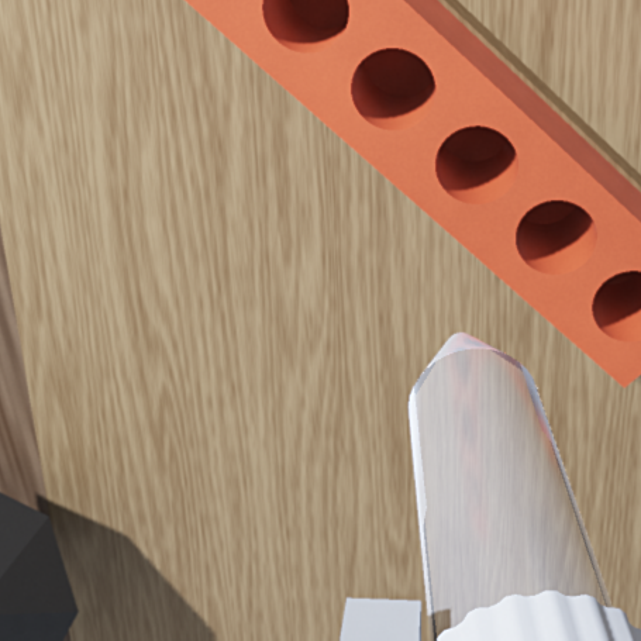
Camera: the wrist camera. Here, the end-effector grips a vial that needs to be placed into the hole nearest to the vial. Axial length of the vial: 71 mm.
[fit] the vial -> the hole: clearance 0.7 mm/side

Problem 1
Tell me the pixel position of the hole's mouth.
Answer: (476, 165)
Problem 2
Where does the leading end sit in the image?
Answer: (460, 345)
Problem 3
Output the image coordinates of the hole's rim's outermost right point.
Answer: (518, 164)
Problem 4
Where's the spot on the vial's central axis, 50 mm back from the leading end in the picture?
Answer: (513, 590)
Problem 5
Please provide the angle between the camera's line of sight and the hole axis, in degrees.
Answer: 20 degrees
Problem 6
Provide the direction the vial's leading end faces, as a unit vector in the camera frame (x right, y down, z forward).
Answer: [-0.08, -0.29, 0.96]
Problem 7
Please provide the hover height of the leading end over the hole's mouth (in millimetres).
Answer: 74 mm
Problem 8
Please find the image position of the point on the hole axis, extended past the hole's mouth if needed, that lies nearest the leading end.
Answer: (485, 320)
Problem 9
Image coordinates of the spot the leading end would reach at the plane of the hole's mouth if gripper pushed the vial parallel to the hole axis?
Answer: (460, 183)
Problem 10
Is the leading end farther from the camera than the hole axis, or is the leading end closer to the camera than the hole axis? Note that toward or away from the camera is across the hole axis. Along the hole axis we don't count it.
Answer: Farther
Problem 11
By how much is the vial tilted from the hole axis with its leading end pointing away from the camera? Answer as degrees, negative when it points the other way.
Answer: 1
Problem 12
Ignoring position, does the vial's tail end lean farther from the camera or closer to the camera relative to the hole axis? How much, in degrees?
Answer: Closer, 1 degree
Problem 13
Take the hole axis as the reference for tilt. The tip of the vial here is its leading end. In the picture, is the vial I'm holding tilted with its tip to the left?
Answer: Yes
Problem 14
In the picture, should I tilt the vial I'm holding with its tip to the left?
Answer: No
